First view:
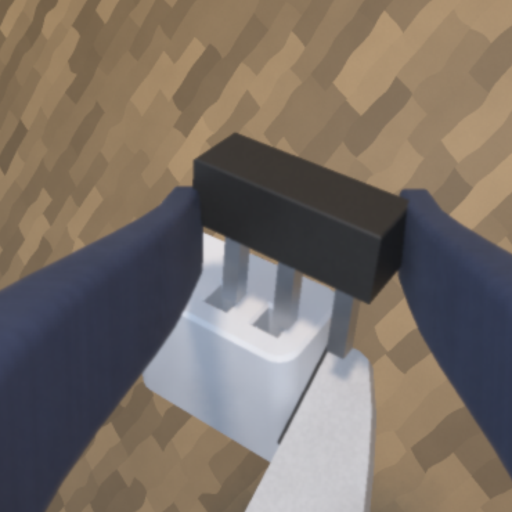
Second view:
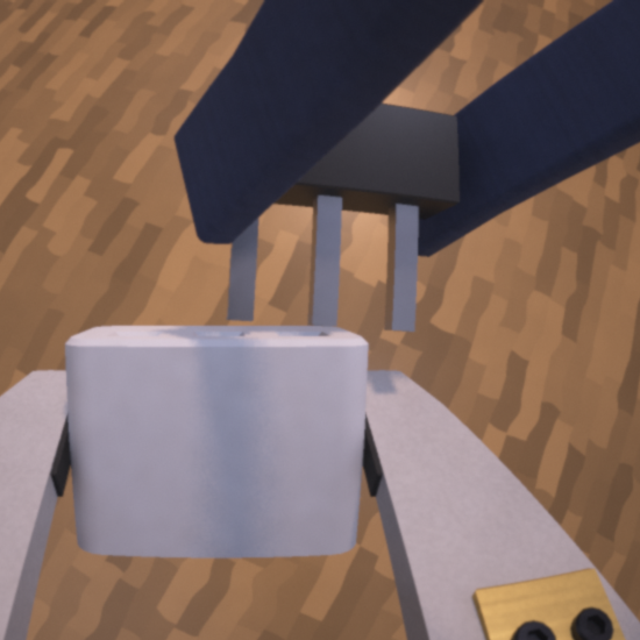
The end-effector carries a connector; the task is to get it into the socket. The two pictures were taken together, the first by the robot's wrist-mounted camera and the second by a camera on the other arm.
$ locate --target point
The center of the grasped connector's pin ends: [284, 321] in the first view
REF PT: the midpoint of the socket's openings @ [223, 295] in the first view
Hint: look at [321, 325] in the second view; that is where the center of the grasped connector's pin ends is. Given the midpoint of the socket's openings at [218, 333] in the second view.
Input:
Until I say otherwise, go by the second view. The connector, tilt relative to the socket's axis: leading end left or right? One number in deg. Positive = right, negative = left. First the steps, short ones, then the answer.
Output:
Leading end at [321, 325]
20 mm back along its center line: [327, 191]
If it were straight, that would be at [322, 188]
The difference has a component of 6.9 px right
At about 6.76 px/mm, that's 6.9 / 6.76 = 1.0 mm
Its tail end leans asin(1.0 / 20) = 3° that way, so its leading end points left
So: -3
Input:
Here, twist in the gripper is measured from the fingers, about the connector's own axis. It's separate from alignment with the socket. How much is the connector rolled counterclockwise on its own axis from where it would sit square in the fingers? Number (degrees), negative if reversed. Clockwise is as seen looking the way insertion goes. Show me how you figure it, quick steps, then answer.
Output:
Across its leading end, its midline runs from [227, 319] to [410, 331]
Square in the fingers, that would run from [243, 319] to [384, 330]
So it's rolled about 30° clockwise
So: -30
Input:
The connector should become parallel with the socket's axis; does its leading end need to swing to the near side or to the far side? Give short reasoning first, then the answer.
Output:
Leading end at [321, 325]
20 mm back along its center line: [327, 191]
If it were straight, that would be at [322, 188]
The difference has a component of 2.5 px to the far side
At about 1.26 px/mm, that's 2.5 / 1.26 = 2.0 mm
Its tail end leans asin(2.0 / 20) = 6° that way, so its leading end points to the near side
So: Far side
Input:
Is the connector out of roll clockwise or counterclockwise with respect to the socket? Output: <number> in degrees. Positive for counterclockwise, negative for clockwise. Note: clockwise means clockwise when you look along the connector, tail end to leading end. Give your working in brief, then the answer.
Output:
Across its leading end, its midline runs from [227, 319] to [410, 331]
Matched to the socket, that would run from [226, 319] to [410, 331]
So it's rolled about 1° counterclockwise
So: 1
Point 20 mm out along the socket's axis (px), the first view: [218, 217]
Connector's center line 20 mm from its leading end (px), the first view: [294, 238]
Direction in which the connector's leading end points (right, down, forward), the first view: [-0.05, 0.87, 0.48]
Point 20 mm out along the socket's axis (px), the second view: [218, 194]
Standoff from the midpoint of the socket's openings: 1.2 mm
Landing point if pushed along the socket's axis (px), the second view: [321, 333]
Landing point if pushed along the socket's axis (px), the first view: [284, 325]
